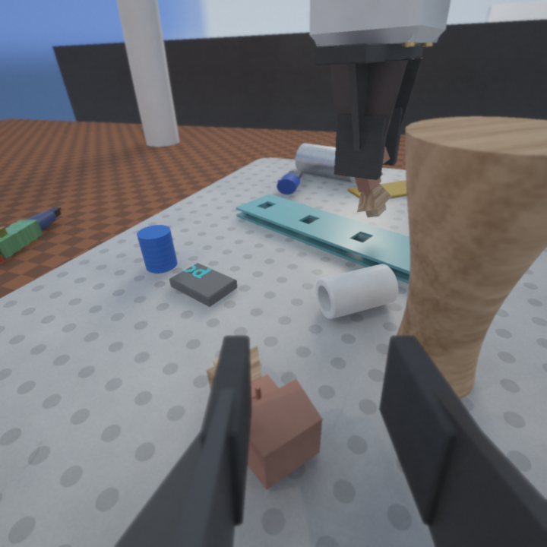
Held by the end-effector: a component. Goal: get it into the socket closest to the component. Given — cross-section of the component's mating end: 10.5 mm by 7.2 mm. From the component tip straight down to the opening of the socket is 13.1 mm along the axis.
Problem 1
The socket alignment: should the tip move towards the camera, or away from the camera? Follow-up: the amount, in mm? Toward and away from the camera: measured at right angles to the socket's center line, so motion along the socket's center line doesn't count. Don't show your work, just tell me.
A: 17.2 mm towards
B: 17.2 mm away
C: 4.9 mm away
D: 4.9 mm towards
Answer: D
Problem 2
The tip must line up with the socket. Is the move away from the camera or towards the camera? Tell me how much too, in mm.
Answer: 4.9 mm towards
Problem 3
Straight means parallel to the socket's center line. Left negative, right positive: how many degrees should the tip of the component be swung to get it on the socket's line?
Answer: -21°
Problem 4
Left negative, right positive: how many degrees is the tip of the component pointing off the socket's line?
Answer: 21°
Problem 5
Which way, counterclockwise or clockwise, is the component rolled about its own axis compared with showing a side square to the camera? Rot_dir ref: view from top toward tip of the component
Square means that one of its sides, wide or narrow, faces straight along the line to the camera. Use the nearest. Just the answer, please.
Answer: Clockwise
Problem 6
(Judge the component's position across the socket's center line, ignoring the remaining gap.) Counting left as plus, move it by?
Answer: 6.8 mm
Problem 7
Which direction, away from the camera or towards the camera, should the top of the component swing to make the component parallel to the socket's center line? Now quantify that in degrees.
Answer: 4° towards
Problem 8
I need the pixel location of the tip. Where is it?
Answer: [376, 213]
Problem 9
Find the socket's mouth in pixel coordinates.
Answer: [361, 236]
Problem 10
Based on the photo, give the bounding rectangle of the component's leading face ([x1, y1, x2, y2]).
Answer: [367, 209, 386, 217]
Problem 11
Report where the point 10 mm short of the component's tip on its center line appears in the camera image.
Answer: [372, 196]
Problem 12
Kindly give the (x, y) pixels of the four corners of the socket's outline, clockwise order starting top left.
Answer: [349, 238], [360, 231], [373, 235], [362, 242]
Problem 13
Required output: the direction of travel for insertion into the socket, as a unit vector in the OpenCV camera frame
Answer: [0.03, 0.84, 0.55]
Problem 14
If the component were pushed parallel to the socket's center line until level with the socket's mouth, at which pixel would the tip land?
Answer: [373, 234]
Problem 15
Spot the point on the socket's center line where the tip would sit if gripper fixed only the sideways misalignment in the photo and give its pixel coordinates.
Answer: [364, 215]
